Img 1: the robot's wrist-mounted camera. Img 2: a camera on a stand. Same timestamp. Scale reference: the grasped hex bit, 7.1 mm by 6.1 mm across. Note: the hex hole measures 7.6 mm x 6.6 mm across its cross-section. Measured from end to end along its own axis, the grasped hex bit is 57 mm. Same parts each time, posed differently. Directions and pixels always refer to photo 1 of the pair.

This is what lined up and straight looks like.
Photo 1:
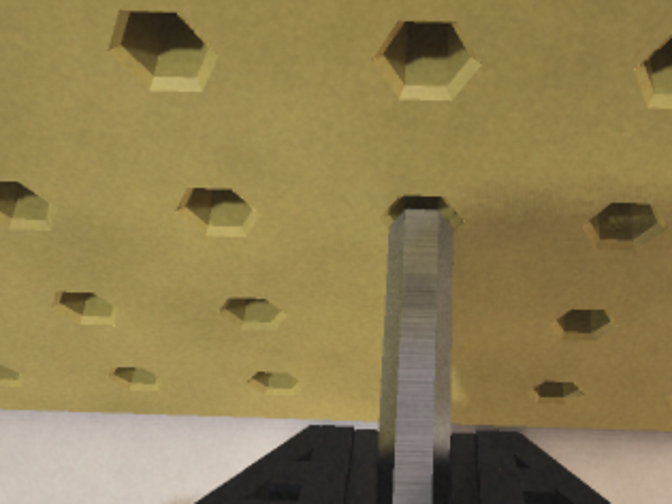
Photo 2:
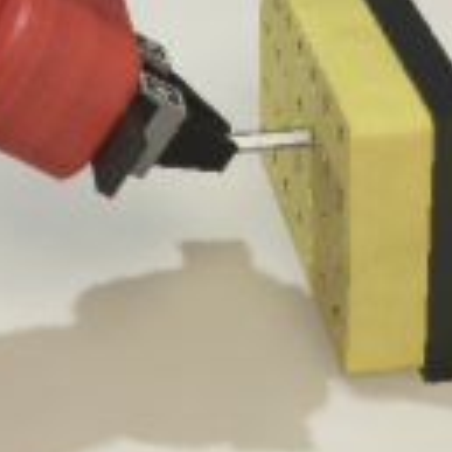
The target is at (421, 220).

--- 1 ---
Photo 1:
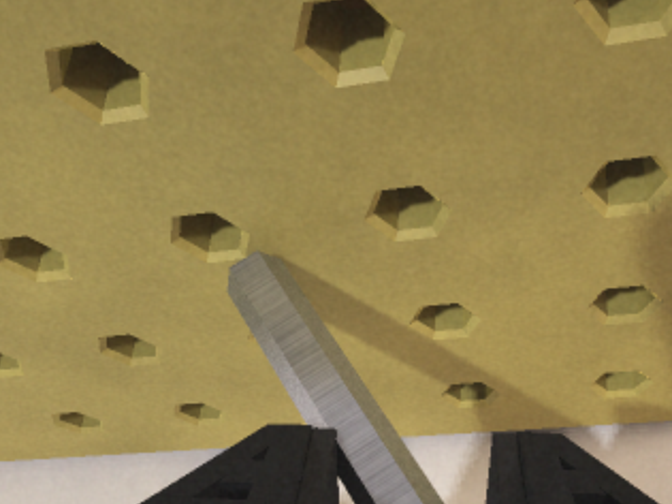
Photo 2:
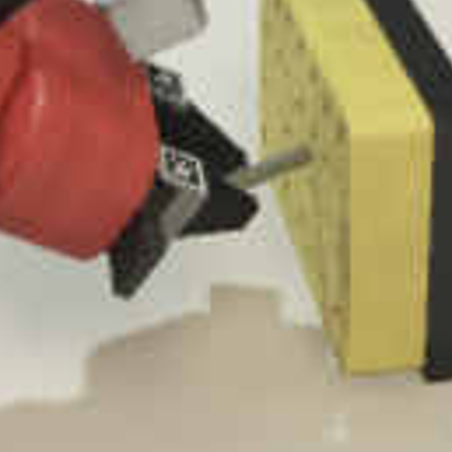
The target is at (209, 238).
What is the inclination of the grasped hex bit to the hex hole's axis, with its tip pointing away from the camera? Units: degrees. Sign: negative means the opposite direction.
+18
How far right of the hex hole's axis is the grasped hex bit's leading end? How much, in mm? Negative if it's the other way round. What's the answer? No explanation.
+5.1
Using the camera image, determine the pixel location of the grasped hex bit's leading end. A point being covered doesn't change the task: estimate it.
(252, 273)
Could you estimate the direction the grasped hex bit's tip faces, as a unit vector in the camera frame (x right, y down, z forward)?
[-0.51, -0.73, 0.46]
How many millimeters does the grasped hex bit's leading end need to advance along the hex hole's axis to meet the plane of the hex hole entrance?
2.3 mm

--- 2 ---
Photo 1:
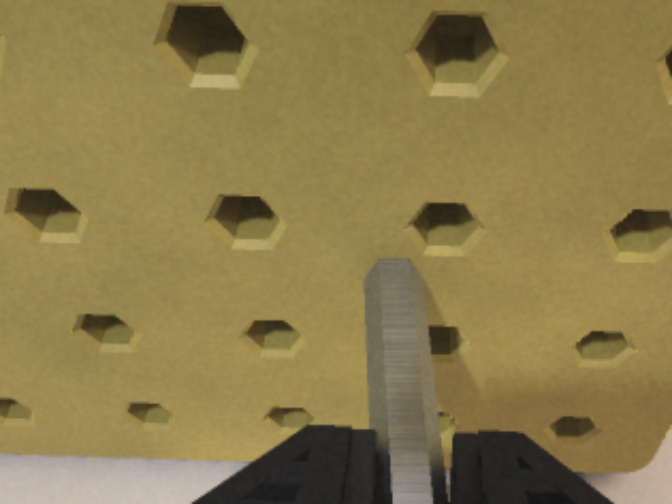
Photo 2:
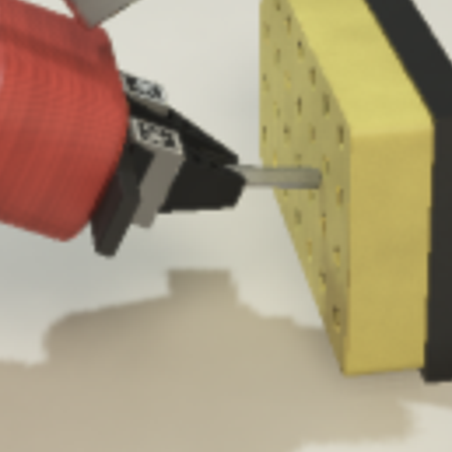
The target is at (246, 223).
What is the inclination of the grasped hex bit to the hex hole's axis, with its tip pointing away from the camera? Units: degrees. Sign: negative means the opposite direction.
+11
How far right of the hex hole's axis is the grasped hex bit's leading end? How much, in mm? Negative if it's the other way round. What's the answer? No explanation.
+17.5
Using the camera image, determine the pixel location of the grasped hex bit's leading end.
(393, 276)
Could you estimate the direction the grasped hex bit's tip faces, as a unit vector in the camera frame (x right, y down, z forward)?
[-0.07, -0.75, 0.66]
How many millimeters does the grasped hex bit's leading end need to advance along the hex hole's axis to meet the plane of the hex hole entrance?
0.7 mm
